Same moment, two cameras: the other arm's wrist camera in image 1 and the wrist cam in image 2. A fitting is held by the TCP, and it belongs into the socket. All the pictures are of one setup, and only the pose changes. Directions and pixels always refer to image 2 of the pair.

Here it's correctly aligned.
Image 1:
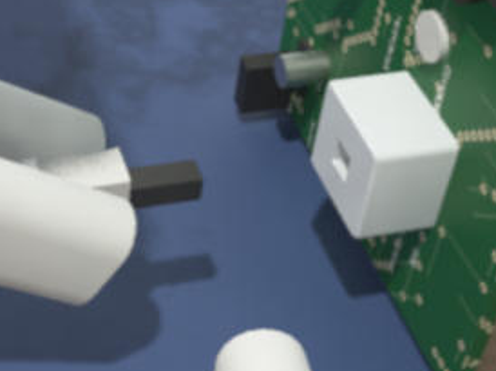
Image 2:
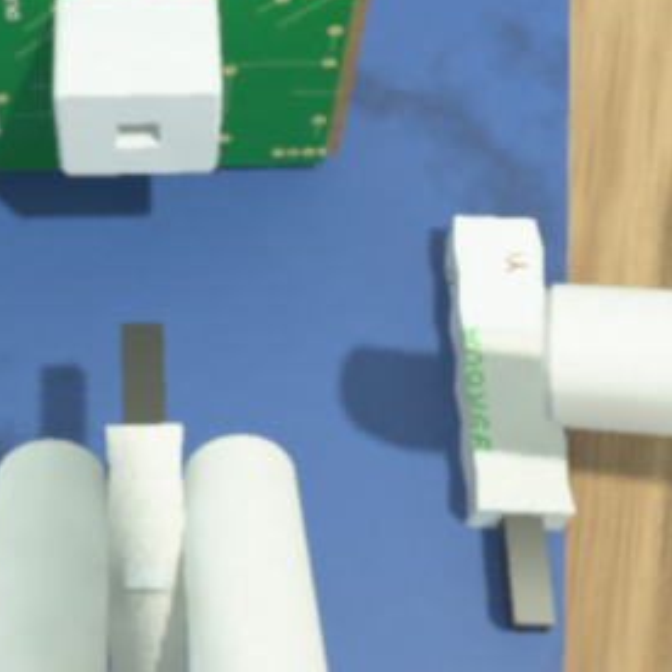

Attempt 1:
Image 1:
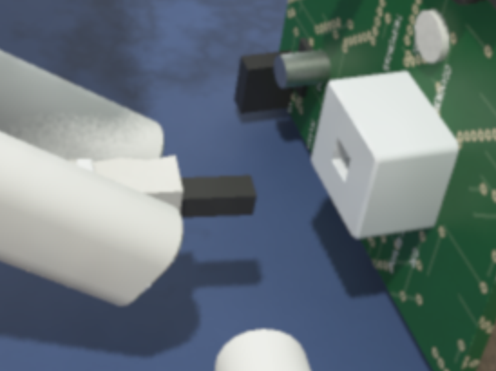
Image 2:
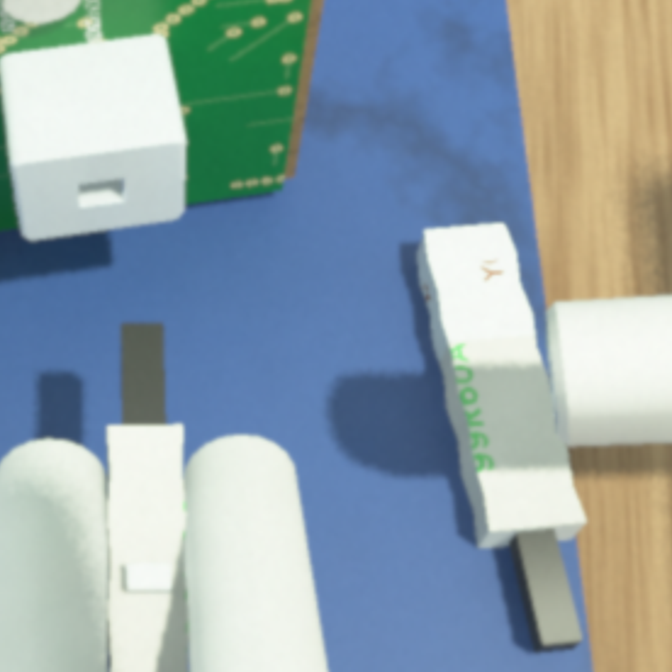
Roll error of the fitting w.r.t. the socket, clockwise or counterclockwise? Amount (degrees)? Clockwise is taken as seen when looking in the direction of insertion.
Clockwise, 2°
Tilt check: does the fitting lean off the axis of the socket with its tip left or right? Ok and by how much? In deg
Right, 8°
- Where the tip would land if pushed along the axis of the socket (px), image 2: (120, 203)
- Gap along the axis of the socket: 12.5 mm

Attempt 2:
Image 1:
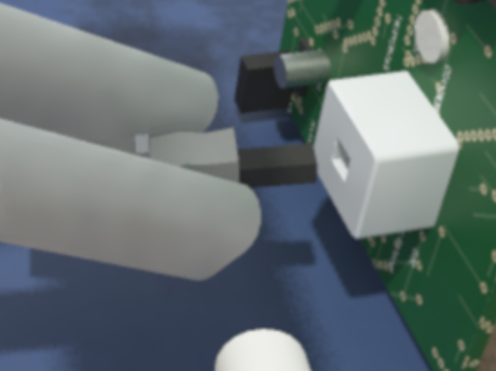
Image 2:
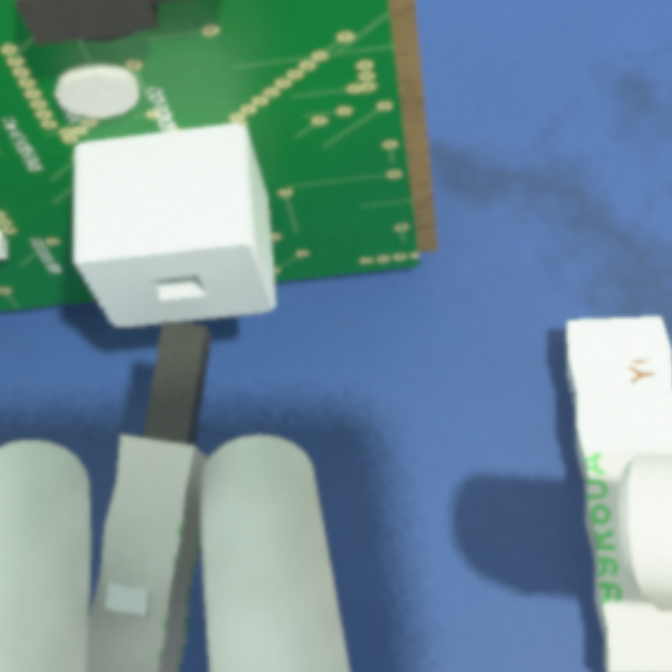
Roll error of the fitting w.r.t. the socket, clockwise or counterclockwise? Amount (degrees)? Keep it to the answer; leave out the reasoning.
Clockwise, 1°
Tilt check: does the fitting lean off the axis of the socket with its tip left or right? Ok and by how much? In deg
Right, 12°
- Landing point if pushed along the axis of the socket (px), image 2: (186, 282)
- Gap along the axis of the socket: 4.1 mm
